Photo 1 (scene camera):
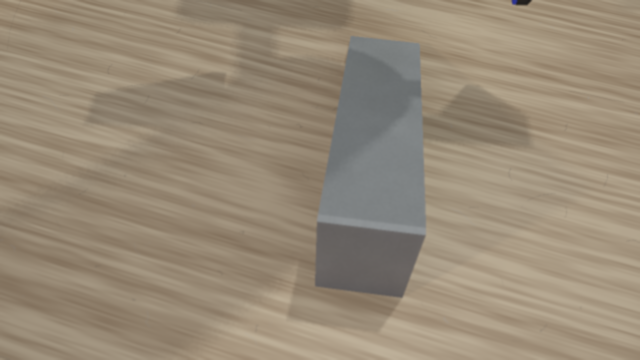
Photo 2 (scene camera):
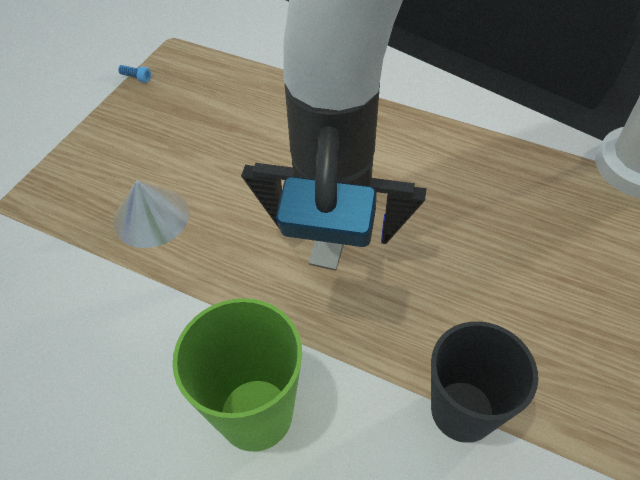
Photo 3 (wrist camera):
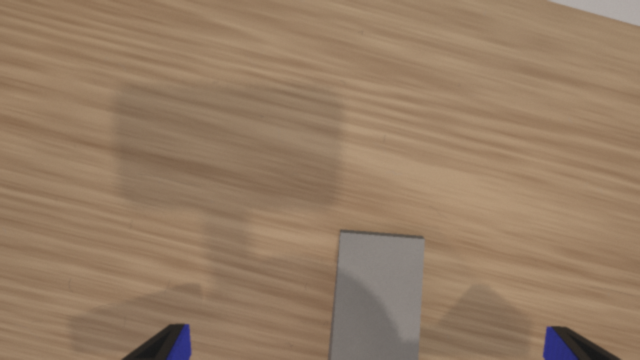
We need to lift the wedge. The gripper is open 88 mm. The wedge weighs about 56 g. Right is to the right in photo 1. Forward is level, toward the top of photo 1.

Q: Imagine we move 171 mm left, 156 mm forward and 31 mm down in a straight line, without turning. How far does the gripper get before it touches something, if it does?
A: About 182 mm
